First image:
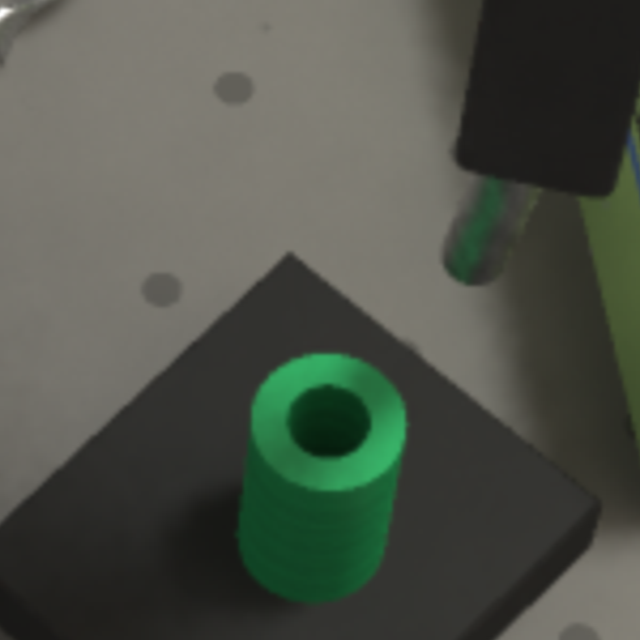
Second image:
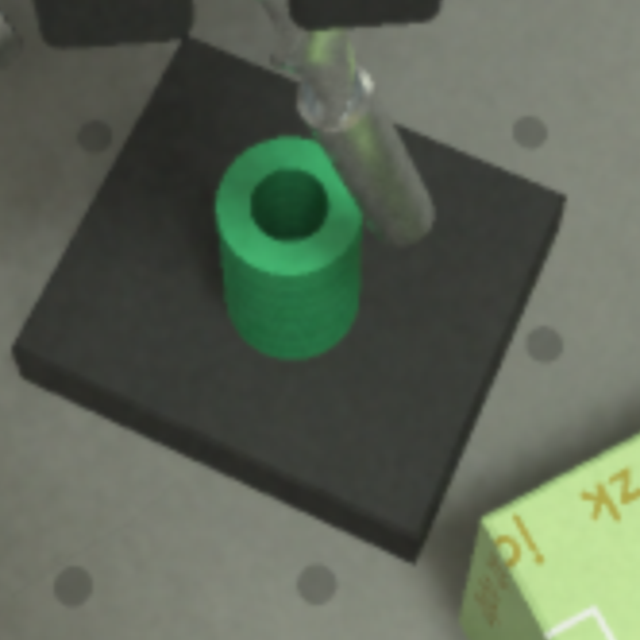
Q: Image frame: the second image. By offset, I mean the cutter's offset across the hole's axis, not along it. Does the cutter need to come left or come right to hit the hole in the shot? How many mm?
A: Left, 10.9 mm
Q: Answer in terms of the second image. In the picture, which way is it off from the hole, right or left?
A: right
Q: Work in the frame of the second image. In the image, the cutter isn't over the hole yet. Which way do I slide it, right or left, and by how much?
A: Left, 10.9 mm
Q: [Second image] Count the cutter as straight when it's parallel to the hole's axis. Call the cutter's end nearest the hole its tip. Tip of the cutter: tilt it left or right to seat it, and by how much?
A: Left by 11°
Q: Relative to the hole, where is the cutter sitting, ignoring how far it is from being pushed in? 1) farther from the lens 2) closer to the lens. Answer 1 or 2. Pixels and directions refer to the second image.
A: 2
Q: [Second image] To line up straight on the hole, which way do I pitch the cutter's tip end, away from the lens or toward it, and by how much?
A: Toward the lens, 6°
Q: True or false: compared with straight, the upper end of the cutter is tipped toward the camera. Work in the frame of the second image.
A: True
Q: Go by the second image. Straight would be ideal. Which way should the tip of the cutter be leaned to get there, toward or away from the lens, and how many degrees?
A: Toward the lens, 6°
